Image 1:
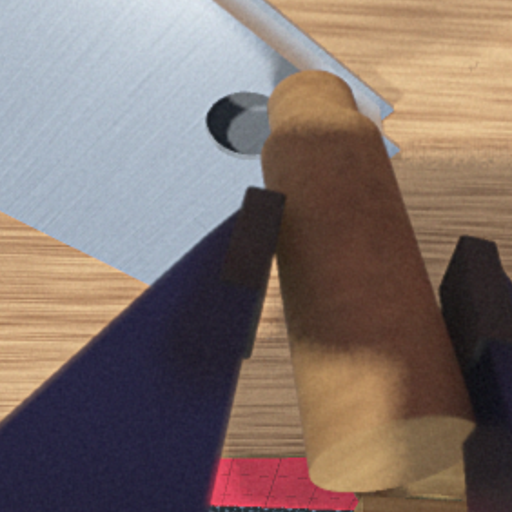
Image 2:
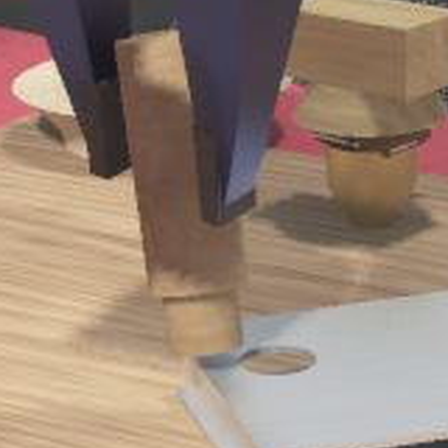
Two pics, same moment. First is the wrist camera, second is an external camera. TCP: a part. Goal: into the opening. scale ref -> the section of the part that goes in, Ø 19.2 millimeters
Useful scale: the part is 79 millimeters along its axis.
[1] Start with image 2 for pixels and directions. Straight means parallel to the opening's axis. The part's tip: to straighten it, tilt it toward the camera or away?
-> Away, by 8°.
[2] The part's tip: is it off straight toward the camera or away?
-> Toward, by 8°.
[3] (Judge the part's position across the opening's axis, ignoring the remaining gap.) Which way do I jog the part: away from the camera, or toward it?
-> away
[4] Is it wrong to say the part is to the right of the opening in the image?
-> Yes
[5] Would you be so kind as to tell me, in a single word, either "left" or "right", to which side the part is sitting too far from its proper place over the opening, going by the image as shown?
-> left
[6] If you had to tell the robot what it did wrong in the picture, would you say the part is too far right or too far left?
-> I'd say it's too far left.
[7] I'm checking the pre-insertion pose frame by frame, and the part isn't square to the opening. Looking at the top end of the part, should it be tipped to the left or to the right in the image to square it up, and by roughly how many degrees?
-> To the right, about 5°
